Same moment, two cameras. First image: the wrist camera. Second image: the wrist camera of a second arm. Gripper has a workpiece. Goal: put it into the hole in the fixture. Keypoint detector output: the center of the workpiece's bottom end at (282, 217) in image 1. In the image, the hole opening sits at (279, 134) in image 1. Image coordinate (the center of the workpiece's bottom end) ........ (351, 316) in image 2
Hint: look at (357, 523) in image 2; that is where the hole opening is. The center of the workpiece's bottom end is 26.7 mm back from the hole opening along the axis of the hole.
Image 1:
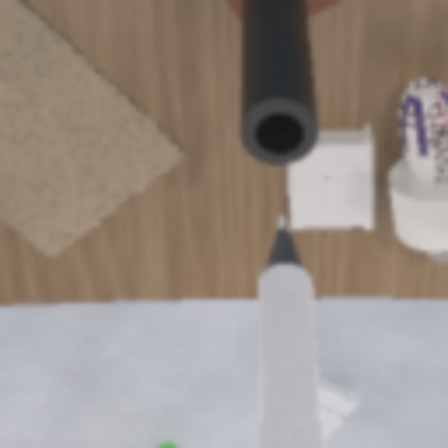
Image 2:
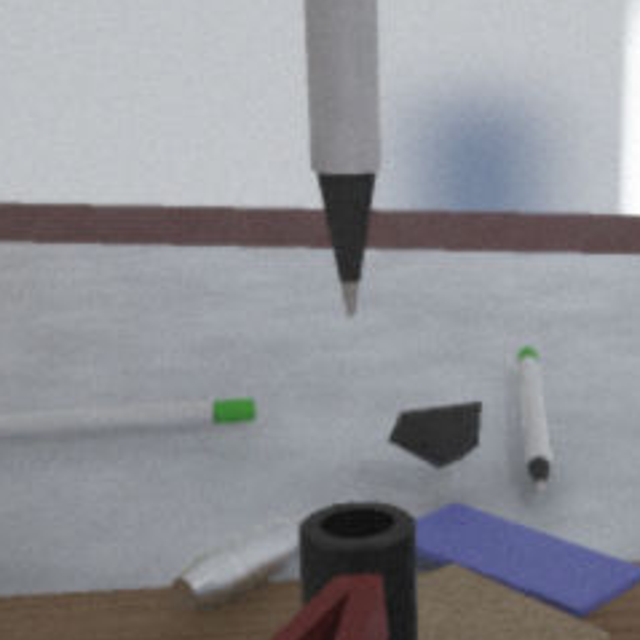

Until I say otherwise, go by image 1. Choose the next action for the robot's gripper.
It's lined up and straight, so push it straight in.
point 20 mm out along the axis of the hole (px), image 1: (282, 195)
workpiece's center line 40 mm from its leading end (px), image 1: (289, 388)
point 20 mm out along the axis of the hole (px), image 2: (352, 370)
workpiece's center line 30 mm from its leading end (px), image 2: (342, 60)
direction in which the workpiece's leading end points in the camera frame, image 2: [-0.01, 0.97, 0.26]
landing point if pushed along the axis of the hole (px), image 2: (357, 522)
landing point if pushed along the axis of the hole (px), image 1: (279, 133)
